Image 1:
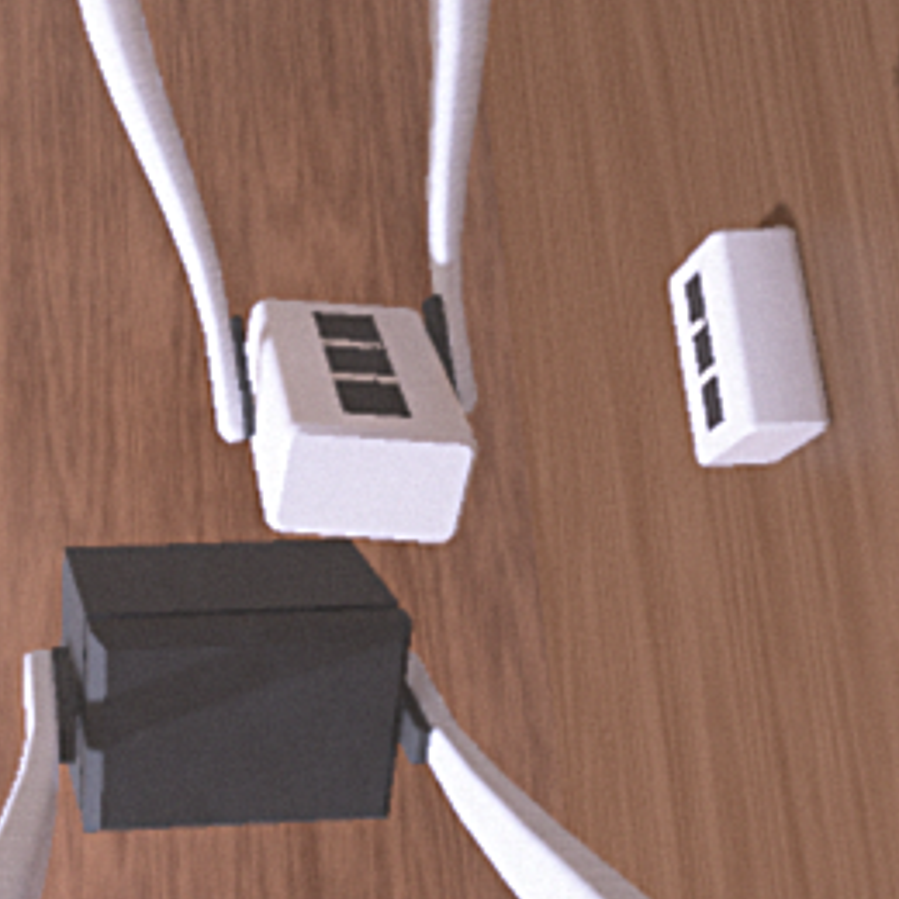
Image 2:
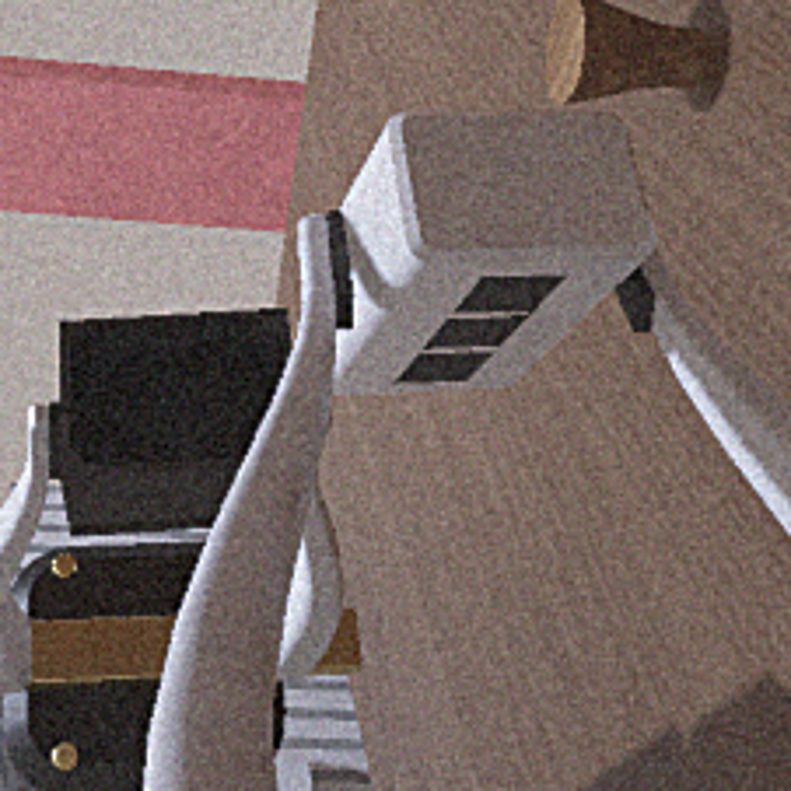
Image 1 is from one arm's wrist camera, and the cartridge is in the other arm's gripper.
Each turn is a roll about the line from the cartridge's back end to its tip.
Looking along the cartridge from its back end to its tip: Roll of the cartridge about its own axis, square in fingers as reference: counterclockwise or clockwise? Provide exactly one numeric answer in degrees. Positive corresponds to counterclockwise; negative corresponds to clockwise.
6.4

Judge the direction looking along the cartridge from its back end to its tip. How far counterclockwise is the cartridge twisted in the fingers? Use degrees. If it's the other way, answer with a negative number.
6.4

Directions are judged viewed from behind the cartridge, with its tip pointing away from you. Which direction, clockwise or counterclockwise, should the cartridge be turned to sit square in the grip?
clockwise
